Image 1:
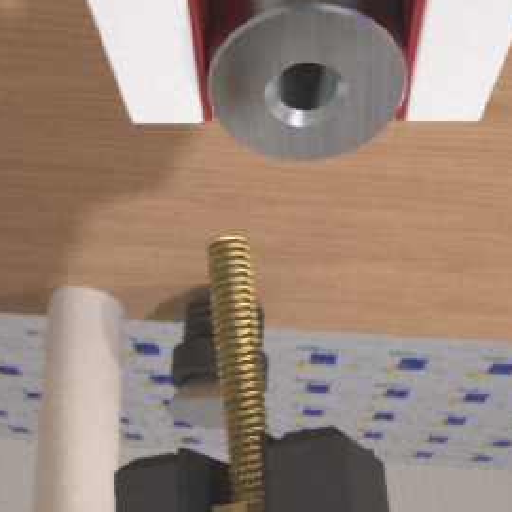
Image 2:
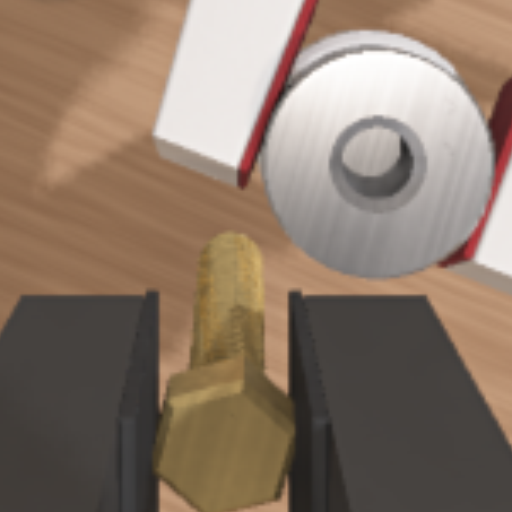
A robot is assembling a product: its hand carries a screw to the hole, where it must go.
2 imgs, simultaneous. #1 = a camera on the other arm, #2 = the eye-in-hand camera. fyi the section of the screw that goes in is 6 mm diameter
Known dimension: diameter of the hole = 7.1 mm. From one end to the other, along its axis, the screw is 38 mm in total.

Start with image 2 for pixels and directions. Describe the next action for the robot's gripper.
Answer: Swing the screw's tail end 2° left and 11° toward the top of the picture, pivoting on its tip. Shift the screw 1.4 cm right and 0.8 cm toward the top of the picture. Then slide it straight in.
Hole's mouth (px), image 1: [306, 96]
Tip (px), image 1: [227, 243]
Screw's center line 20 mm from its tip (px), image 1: [242, 393]
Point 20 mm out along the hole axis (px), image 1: [307, 248]
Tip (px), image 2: [230, 261]
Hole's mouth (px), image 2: [378, 164]
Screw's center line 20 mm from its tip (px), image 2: [227, 347]
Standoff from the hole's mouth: 1.1 cm
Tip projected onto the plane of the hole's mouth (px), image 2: [236, 244]
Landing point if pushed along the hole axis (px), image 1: [229, 169]
